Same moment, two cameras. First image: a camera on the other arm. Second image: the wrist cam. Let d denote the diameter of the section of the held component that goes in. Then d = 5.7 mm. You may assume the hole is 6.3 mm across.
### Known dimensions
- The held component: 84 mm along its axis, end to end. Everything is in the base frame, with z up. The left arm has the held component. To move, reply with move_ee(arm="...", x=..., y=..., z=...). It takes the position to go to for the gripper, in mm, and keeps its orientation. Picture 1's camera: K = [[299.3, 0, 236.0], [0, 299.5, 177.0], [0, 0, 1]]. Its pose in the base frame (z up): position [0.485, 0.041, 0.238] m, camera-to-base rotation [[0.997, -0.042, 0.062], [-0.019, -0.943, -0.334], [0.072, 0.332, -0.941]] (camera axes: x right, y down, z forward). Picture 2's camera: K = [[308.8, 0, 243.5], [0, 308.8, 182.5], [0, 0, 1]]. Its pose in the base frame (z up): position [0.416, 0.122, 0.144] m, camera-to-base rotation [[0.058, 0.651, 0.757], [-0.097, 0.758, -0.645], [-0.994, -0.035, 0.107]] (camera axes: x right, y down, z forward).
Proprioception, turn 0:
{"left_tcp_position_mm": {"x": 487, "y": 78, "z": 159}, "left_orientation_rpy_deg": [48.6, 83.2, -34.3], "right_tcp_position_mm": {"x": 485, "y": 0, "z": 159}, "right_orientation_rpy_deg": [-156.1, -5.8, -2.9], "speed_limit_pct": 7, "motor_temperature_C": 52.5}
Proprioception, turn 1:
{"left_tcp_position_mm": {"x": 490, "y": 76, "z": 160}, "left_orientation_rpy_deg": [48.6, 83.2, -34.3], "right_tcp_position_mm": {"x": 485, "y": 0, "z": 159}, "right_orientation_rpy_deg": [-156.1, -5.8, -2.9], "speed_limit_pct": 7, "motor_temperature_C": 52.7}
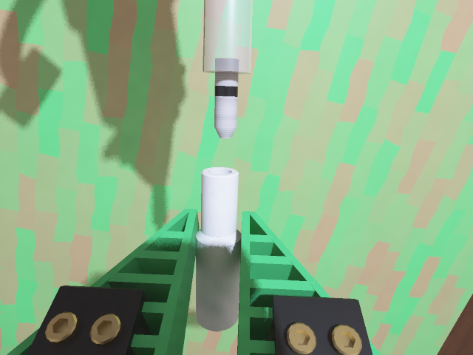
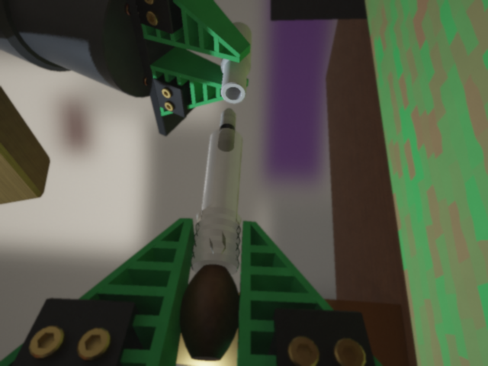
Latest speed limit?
7%

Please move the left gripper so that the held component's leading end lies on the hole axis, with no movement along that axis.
move_ee(arm="left", x=489, y=76, z=159)
